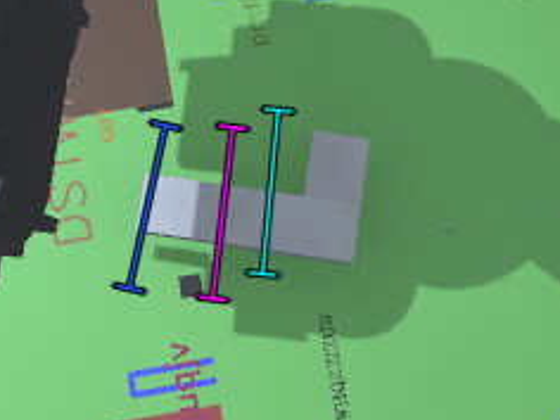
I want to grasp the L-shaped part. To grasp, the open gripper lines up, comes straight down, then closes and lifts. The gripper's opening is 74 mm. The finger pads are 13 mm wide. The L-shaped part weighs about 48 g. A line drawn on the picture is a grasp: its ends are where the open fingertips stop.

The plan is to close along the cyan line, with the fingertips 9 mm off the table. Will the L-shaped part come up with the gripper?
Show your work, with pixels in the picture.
Open fingertips: (262, 273) and (278, 110)
Way in: clear.
The fingers overlap it by 8 mm from their tips.
Width at the pads: 24 mm
Once gripped, the pads press on it head-on.
Weight: about 48 g
Center of mass: (269, 207), 6 mm horizontally from the middle of where it's gripped
The pads can hold that.
Answer: Yes
